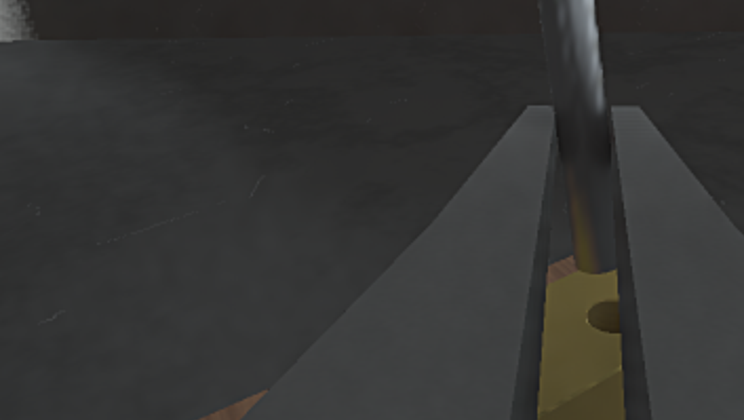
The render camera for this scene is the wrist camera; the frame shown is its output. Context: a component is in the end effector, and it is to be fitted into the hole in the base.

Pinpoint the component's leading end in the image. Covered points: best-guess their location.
(599, 260)
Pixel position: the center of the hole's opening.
(615, 314)
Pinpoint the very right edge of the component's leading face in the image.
(623, 258)
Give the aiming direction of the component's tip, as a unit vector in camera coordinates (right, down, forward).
[0.13, 0.94, 0.33]
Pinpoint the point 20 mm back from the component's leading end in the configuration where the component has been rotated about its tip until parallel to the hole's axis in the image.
(600, 157)
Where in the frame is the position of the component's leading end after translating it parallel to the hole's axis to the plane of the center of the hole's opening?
(597, 328)
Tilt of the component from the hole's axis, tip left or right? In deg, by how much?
right, 7.1°
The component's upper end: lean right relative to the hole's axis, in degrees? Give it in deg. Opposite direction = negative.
-7.1
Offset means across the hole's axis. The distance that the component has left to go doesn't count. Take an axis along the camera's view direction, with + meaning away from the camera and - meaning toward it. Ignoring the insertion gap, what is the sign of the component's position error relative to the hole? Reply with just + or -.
-
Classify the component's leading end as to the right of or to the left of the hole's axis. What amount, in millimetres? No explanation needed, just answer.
left, 3.3 mm
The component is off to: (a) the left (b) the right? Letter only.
a
